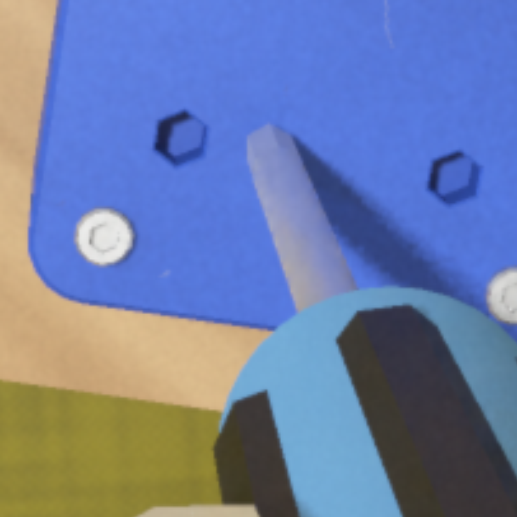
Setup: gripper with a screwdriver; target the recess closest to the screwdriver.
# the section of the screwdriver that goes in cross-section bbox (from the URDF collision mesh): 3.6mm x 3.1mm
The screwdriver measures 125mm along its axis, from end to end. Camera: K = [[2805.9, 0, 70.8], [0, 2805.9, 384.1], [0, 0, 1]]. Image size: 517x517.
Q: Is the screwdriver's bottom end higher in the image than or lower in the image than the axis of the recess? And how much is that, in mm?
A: 0 mm
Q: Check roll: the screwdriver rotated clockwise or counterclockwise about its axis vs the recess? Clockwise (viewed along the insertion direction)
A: counterclockwise
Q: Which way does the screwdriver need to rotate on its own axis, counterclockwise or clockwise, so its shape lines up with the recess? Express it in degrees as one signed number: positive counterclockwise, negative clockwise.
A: -8
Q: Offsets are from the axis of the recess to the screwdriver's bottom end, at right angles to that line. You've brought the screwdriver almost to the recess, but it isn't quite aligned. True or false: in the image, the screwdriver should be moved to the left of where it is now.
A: True
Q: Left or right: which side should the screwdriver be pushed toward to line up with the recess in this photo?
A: left
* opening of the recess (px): (181, 139)
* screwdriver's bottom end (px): (268, 147)
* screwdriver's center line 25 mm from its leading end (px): (295, 216)
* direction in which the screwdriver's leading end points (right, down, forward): [0.00, -0.26, 0.97]
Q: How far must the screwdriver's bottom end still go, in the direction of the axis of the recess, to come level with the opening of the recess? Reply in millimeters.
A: Can't tell exactly when looking along the axis: about 0 to 12 mm. A side view would help.
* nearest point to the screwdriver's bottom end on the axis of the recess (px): (182, 145)
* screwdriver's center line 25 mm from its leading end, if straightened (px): (295, 214)
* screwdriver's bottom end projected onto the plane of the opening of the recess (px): (266, 141)
